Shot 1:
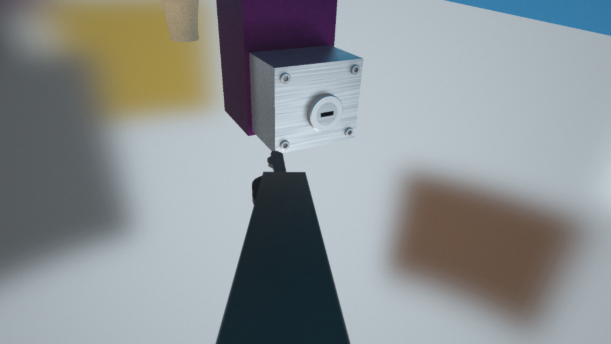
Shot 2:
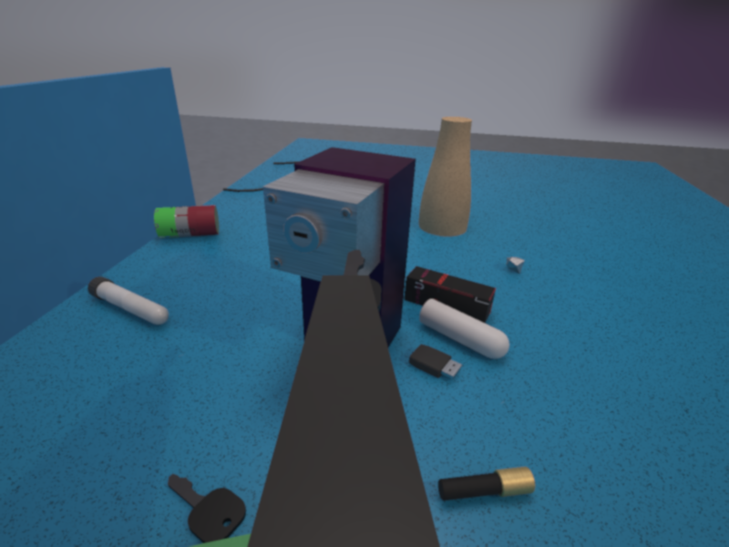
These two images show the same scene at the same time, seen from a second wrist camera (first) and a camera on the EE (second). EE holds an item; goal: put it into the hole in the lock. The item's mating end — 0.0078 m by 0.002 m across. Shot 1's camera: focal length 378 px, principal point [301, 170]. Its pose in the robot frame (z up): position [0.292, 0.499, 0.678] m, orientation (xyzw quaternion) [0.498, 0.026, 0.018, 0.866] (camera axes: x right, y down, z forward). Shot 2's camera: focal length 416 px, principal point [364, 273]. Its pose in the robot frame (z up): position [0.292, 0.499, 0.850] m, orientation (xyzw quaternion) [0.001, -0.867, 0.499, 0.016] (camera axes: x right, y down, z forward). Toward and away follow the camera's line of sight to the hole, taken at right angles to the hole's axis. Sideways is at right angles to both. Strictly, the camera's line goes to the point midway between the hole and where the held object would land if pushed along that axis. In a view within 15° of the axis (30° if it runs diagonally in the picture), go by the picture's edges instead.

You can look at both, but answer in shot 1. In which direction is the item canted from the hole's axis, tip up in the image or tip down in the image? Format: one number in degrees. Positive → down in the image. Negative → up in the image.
-13

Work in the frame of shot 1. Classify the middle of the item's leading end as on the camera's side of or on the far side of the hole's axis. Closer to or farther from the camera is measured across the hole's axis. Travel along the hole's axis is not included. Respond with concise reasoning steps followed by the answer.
Shot 1: tip at [274, 152], hole at [327, 114]
Shot 2: tip at [357, 251], hole at [300, 234]
Let g be the gap along the axis, d the offset away from shot 1's camera, and s the offset downward in shot 1
s ≈ 33.2 mm
In shot 1 it looks -11.3 mm out along the axis: 0.62 g + 0.78 d - 0.1 s = -11.3
In shot 2 it looks 20.8 mm across the axis (down is positive): -1.0 d - 0.1 s = 20.8
Solving: g = 17.5 mm, d = -24.1 mm
So: Camera's side

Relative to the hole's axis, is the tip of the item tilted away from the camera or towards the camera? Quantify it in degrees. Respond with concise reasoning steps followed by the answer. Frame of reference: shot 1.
Tip at [274, 152]
10 mm back along its center line: [275, 162]
If it were straight, that would be at [282, 161]
The difference has a component of 4.4 px towards the camera
At about 1.7 px/mm, that's 4.4 / 1.7 = 2.6 mm
Its back end leans asin(2.6 / 10) = 15° that way, so its tip points away from the camera
So: 15° away

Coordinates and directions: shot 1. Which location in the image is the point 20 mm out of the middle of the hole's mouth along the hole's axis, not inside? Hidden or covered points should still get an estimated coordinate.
[346, 127]

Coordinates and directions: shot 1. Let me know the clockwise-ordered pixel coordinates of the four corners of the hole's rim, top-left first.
[320, 113], [333, 110], [333, 115], [320, 117]

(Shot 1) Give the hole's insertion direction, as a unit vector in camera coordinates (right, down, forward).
[-0.46, -0.46, 0.76]

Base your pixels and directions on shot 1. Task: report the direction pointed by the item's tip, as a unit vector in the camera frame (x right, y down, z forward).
[-0.13, -0.49, 0.86]

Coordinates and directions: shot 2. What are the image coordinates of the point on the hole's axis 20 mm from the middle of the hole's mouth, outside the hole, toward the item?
[279, 250]

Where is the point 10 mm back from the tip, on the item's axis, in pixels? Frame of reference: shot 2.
[355, 262]

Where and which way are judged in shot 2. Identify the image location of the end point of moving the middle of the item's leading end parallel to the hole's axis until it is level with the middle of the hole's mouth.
[372, 237]

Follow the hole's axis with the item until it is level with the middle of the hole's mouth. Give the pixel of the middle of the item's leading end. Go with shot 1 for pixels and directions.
[260, 138]
